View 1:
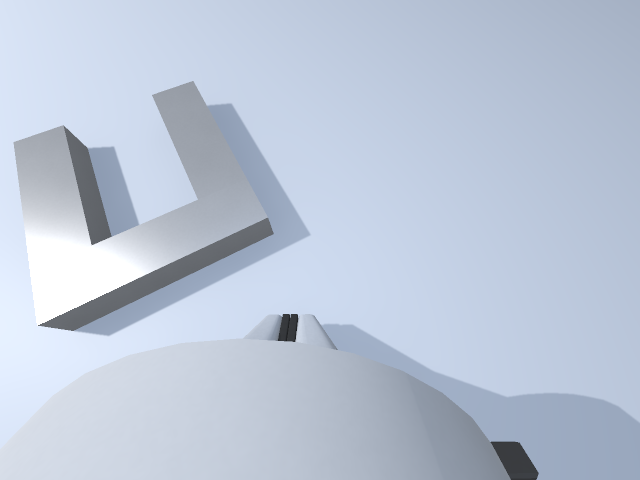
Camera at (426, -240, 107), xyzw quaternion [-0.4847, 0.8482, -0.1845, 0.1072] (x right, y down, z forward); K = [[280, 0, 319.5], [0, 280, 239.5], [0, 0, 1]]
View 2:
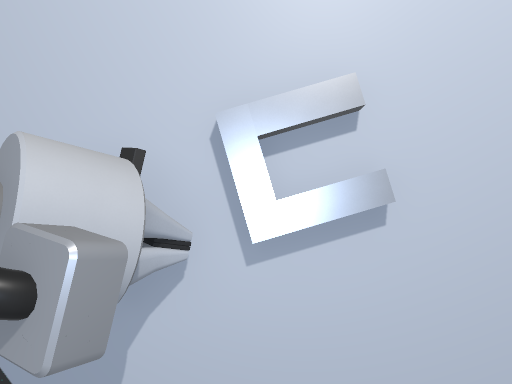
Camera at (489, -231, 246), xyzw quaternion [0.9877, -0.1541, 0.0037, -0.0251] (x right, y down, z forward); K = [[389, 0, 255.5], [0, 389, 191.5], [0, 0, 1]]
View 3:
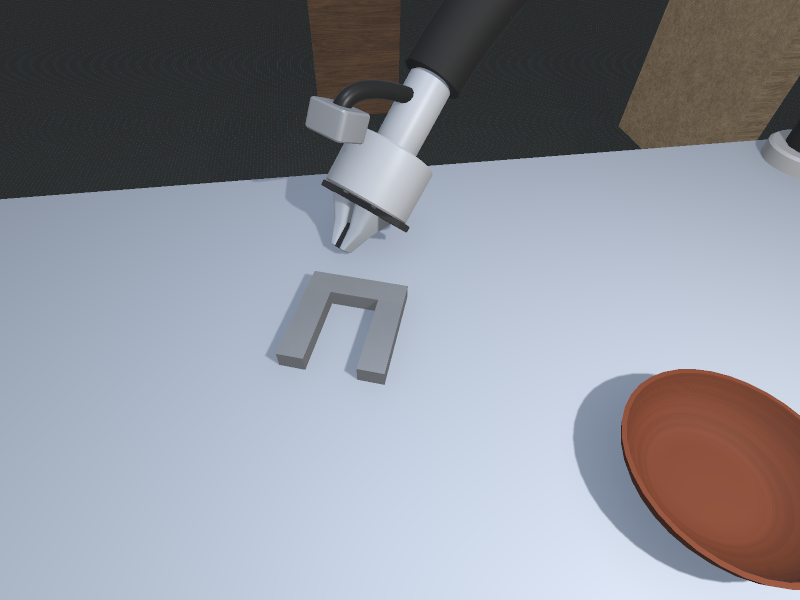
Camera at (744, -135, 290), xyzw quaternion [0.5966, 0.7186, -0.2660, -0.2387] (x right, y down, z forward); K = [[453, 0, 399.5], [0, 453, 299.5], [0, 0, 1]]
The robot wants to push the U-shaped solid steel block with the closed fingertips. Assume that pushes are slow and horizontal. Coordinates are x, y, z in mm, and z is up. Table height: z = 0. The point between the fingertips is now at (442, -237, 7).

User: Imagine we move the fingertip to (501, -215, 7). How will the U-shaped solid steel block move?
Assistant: It slides along with almost no turn.

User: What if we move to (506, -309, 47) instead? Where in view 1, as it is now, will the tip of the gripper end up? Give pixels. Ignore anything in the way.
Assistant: (374, 41)

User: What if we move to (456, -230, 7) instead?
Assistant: (254, 305)

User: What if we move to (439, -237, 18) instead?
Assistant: (291, 332)

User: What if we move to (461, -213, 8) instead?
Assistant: (203, 316)

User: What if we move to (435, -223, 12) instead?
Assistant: (261, 371)
